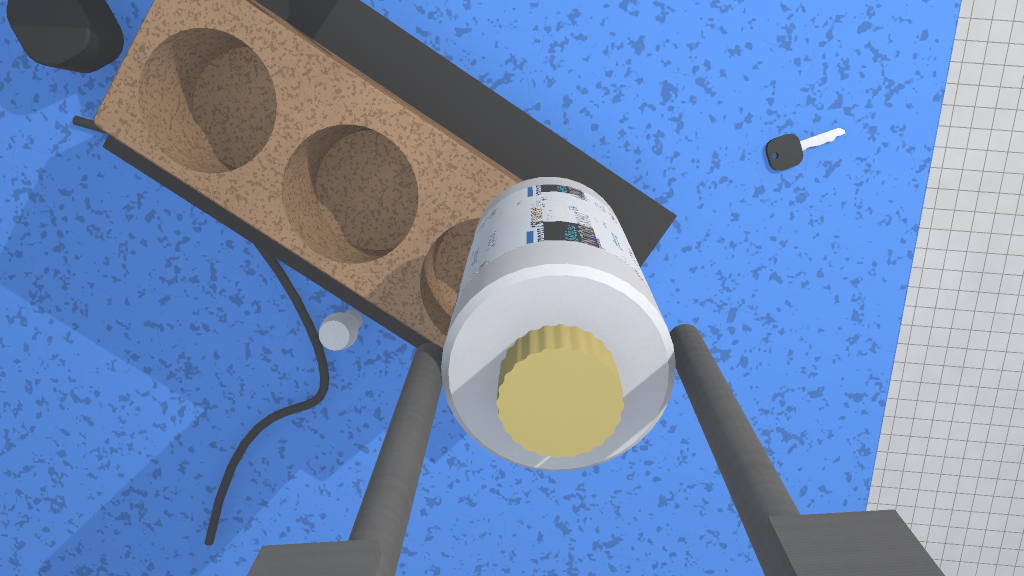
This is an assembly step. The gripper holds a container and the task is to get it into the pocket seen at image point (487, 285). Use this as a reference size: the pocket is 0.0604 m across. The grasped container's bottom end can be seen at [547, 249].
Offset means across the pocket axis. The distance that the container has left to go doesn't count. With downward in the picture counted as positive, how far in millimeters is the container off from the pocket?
-21.4 mm
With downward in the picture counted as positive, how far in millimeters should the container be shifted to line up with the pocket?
+21.4 mm
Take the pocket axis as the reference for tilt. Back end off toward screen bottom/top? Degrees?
Toward screen bottom, 11°
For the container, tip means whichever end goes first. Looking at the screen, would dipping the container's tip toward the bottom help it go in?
Yes
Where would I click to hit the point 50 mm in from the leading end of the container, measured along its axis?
[551, 300]
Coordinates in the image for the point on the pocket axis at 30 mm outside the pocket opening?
[481, 298]
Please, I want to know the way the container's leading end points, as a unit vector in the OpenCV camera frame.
[0.03, -0.36, 0.93]
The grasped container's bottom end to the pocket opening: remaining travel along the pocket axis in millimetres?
Can't tell exactly from nearly end-on: about 21 to 52 mm. A look from the side would settle it.
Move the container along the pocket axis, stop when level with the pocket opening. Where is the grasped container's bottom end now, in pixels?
[546, 237]
